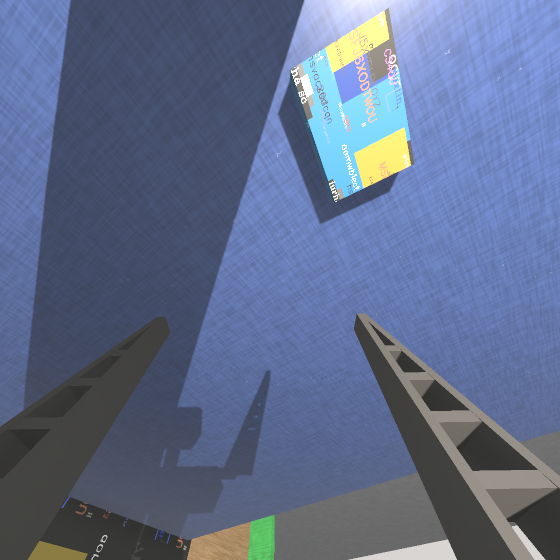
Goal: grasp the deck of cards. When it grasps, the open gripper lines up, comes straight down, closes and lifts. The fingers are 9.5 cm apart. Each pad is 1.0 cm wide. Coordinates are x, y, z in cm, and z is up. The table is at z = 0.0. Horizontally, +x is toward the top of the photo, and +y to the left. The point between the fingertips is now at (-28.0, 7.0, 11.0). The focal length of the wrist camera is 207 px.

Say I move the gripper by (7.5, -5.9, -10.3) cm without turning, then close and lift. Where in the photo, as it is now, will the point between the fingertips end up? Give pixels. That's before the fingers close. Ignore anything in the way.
(341, 164)

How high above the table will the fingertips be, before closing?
0.7 cm

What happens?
A finger hits the deck of cards on the way in.
